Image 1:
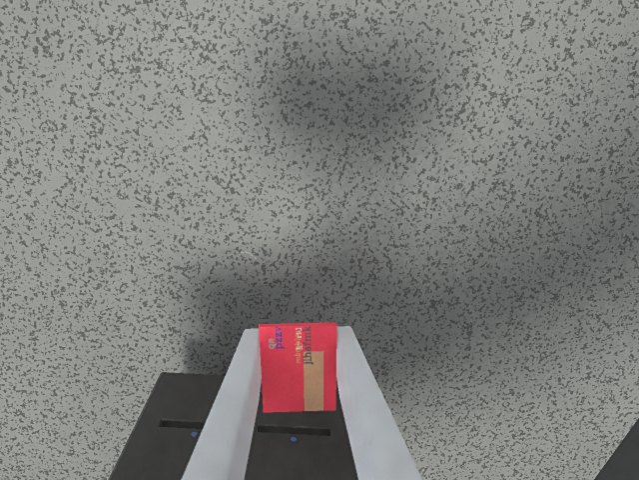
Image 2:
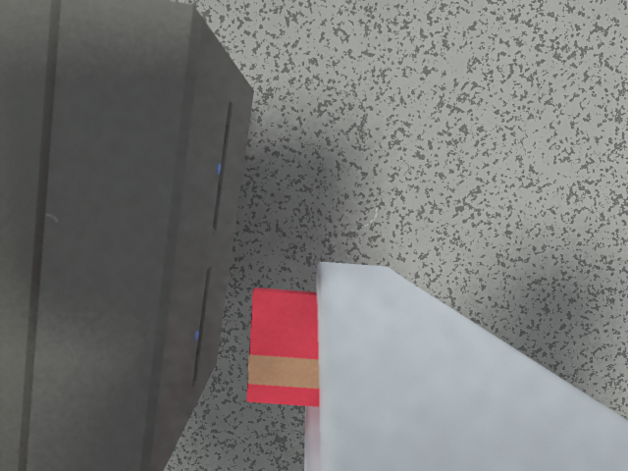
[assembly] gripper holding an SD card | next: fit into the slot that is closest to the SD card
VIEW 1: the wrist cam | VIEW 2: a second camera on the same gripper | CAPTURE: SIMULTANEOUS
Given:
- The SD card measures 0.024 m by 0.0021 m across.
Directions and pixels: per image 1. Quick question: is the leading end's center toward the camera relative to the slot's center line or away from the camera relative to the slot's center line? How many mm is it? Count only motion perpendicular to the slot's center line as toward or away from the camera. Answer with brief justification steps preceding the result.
Image 1: leading end at (299, 409), slot at (293, 429)
Image 2: leading end at (250, 345), slot at (201, 326)
Let g be the gap along the axis, d the offset away from image 1's camera, and s the offset to the right in image 1
s ≈ 1.4 mm
In image 1 it looks 6.3 mm out along the axis: 0.73 g + 0.68 d = 6.3
In image 2 it looks 10.3 mm out along the axis: 0.98 g + 0.17 d + 0.06 s = 10.3
Solving: g = 10.8 mm, d = -2.4 mm
Answer: Toward, 2.4 mm

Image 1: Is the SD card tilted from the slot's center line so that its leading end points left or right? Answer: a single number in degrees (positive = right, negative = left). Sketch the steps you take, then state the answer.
Leading end at (299, 409)
30 mm back along its center line: (298, 330)
If it were straight, that would be at (306, 331)
The difference has a component of 8.0 px left
At about 3.22 px/mm, that's 8.0 / 3.22 = 2.5 mm
Its rear end leans asin(2.5 / 30) = 5° that way, so its leading end points right
Answer: 5

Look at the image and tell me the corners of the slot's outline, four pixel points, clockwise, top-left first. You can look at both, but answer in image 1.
(258, 424), (329, 428), (330, 435), (257, 431)

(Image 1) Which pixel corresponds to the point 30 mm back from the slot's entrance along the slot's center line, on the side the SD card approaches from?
(299, 356)

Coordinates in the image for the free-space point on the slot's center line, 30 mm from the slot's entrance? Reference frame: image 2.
(343, 349)

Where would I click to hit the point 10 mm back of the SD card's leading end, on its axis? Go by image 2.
(298, 348)

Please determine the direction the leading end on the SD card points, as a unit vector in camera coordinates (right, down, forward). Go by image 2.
[-1.00, -0.07, -0.01]

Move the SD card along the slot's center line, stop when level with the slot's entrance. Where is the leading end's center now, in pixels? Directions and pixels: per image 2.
(198, 337)

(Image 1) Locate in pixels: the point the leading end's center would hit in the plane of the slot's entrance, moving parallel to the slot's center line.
(297, 435)

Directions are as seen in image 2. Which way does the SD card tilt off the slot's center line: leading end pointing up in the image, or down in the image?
Down

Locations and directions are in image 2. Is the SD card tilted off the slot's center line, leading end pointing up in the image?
No
